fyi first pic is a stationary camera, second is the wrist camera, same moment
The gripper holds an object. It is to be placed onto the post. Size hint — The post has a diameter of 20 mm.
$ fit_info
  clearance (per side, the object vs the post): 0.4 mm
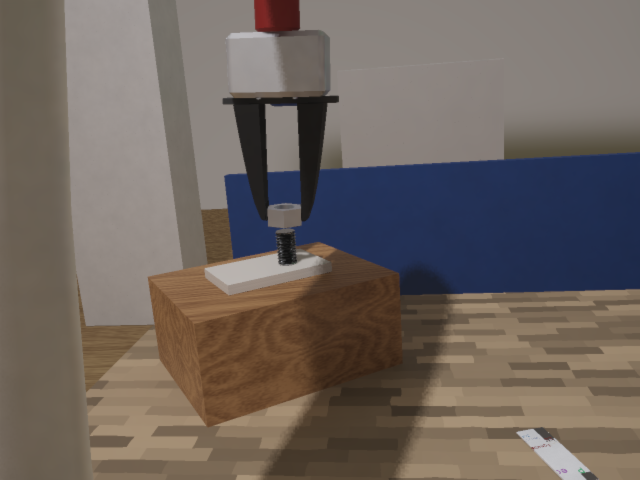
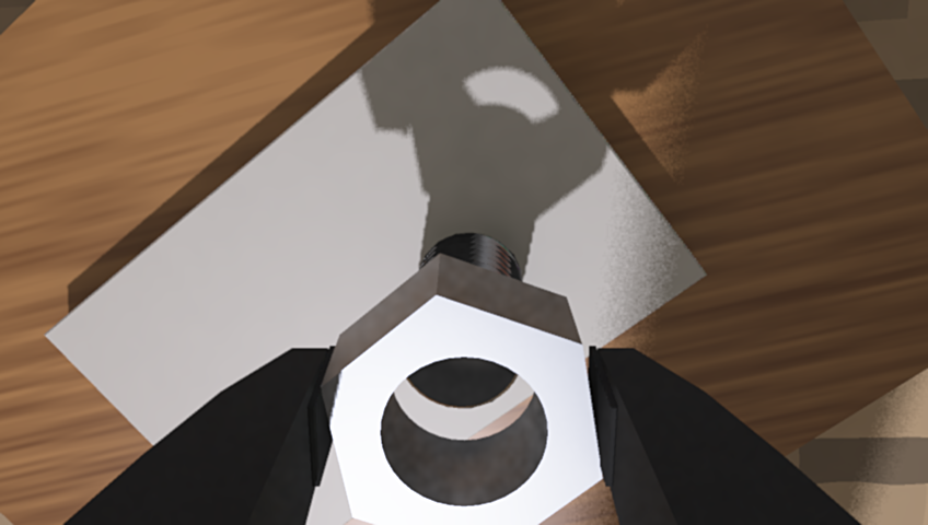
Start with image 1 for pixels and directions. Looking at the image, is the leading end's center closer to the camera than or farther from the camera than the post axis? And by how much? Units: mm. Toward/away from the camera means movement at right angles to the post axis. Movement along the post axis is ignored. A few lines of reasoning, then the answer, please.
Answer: Image 1: leading end at (285, 223), post at (285, 230)
Image 2: leading end at (464, 374), post at (460, 352)
Let g be the gap along the axis, d the offset away from image 1's camera, and s the offset to the right in image 1
s ≈ 0.8 mm
In image 1 it looks 6.7 mm out along the axis: 0.97 g + 0.23 d = 6.7
In image 2 it looks 3.1 mm out along the axis: 0.4 g - 0.85 d - 0.34 s = 3.1
Solving: g = 7.1 mm, d = -0.6 mm
Final answer: Closer, 0.6 mm

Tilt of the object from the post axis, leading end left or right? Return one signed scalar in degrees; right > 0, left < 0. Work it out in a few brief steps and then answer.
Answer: Leading end at (285, 223)
10 mm back along its center line: (284, 213)
If it were straight, that would be at (284, 213)
The difference has a component of 0.5 px right
At about 1.03 px/mm, that's 0.5 / 1.03 = 0.5 mm
Its rear end leans asin(0.5 / 10) = 3° that way, so its leading end points left
Final answer: -3
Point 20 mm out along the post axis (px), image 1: (283, 210)
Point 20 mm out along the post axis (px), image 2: (451, 414)
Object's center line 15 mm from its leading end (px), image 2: (464, 426)
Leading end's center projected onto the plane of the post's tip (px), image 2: (466, 355)
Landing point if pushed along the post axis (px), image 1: (285, 230)

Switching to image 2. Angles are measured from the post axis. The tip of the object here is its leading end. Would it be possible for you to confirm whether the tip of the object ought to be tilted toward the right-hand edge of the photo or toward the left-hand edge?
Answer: It ought to be tilted toward the right-hand edge.

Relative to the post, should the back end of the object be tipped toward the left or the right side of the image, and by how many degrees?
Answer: Toward the left side, 3 degrees
